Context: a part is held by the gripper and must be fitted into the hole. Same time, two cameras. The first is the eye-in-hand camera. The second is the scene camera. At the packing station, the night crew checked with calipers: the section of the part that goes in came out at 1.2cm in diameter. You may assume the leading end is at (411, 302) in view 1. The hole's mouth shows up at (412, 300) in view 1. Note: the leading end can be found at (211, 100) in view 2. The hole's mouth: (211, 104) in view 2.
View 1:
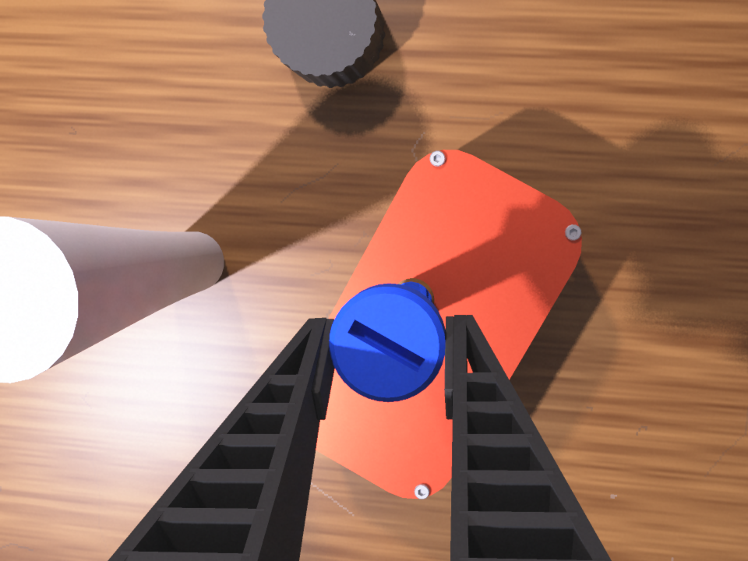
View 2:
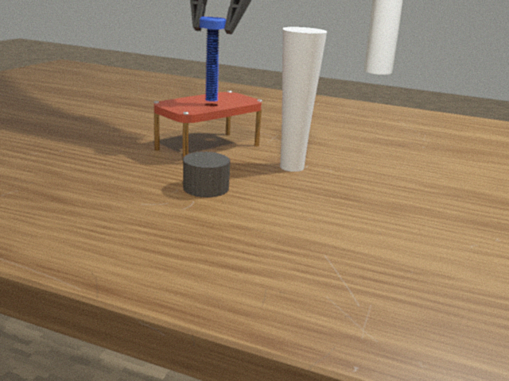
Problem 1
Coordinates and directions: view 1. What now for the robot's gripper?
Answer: It's lined up and straight, so slide it straight in.
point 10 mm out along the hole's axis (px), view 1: (409, 304)
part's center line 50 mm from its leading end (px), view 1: (395, 329)
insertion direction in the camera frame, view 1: [0.13, -0.09, 0.99]
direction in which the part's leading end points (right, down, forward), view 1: [0.12, -0.09, 0.99]
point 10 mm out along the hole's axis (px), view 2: (211, 93)
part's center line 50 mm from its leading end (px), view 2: (212, 42)
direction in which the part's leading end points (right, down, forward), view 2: [-0.05, 0.92, 0.40]
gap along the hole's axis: 4.3 mm
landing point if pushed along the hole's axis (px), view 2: (211, 104)
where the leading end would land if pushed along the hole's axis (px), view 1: (412, 300)
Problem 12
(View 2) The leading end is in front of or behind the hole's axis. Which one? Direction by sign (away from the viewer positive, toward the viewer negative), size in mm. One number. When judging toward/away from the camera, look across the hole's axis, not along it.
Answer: 0.1
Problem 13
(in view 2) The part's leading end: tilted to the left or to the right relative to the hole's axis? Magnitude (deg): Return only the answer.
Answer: 0 deg
